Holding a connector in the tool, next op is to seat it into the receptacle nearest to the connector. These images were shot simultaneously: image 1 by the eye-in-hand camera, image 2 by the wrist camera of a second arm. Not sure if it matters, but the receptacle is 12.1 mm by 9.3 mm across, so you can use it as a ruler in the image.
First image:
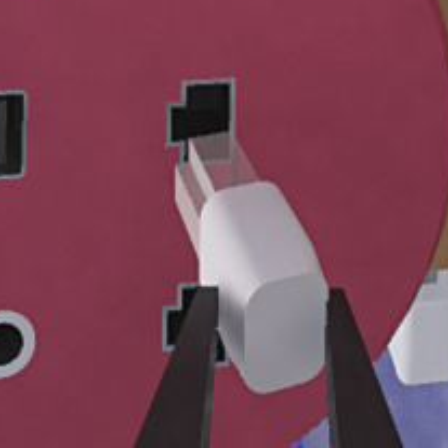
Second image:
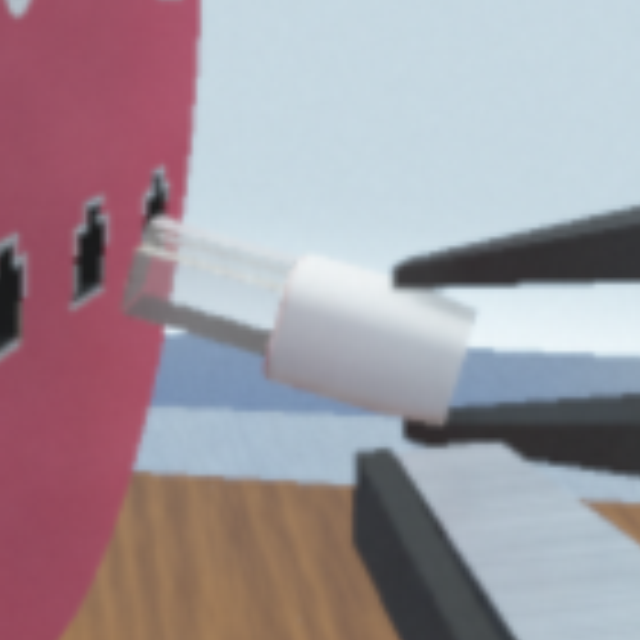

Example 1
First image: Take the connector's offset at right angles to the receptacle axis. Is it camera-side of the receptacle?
No.
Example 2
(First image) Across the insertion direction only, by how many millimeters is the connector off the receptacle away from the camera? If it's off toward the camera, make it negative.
+4.2 mm
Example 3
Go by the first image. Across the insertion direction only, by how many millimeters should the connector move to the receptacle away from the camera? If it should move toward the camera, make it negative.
-4.2 mm
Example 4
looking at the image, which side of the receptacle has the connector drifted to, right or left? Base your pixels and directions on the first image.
left
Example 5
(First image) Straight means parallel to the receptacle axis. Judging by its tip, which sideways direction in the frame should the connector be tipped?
Right
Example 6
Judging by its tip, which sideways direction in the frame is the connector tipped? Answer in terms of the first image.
Left
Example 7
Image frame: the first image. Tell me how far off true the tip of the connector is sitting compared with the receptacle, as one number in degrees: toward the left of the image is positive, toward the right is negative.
11°
